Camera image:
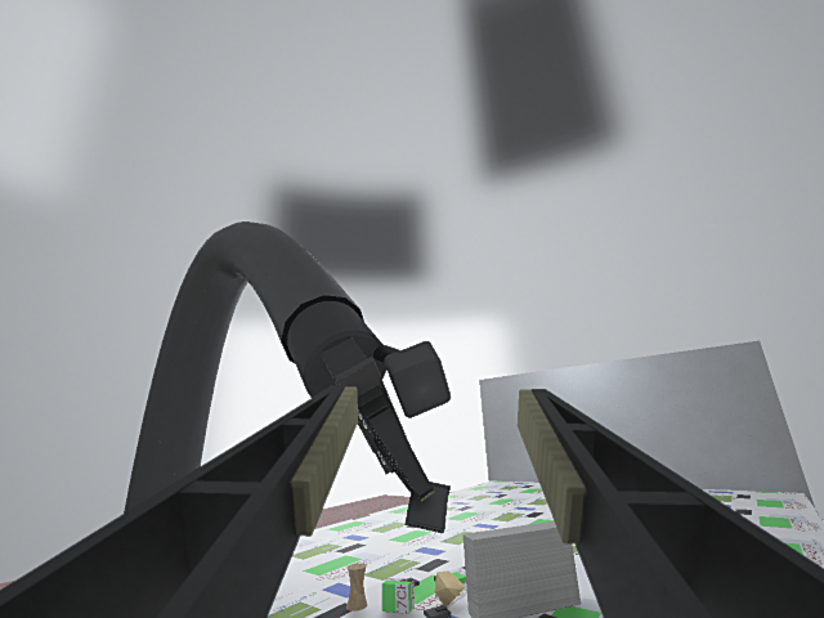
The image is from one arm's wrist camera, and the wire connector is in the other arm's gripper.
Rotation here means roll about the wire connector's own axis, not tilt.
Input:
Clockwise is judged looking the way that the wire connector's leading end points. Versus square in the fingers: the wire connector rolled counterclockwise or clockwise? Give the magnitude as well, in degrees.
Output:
Counterclockwise, 23 degrees
